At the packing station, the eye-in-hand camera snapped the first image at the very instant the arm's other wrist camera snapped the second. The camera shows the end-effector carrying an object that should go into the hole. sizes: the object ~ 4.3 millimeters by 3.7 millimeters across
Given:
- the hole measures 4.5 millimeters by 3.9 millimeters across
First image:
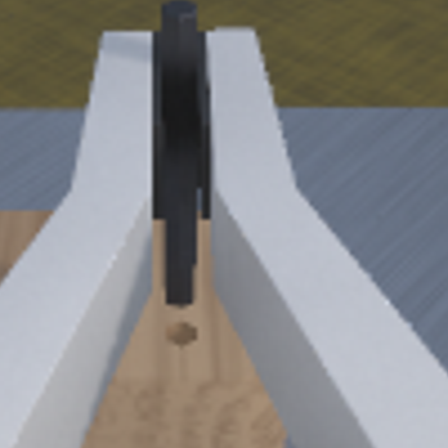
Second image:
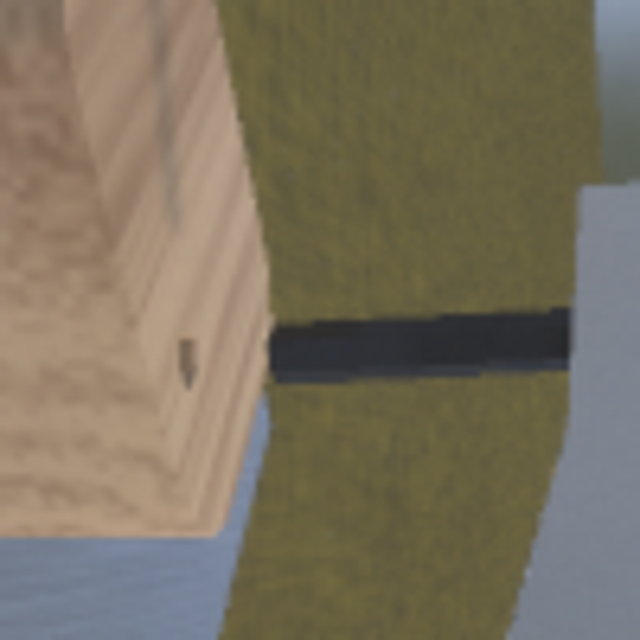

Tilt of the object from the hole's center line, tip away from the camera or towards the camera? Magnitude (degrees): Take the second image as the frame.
0.0°
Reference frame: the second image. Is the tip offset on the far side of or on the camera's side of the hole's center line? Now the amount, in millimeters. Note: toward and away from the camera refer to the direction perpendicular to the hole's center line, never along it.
0 mm
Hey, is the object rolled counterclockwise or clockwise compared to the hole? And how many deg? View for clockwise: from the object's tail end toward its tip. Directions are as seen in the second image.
Hard to tell from this view: probably between 8.0° clockwise and 30.0° counterclockwise. I'd look again from closer, or from another side.
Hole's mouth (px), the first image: (180, 333)
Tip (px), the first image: (180, 298)
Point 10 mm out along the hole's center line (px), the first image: (180, 274)
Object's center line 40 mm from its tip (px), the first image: (179, 11)
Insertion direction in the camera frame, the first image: [0.00, 0.81, 0.58]
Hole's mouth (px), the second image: (188, 358)
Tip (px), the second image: (272, 354)
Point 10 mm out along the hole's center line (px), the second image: (327, 353)
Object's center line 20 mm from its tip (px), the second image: (562, 339)
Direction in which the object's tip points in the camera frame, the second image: [-1.00, 0.07, 0.02]
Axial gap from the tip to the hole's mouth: 6 mm
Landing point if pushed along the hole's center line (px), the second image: (187, 357)
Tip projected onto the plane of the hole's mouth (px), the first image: (180, 333)
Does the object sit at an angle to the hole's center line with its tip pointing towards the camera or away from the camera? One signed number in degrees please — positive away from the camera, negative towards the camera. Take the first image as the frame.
0.0
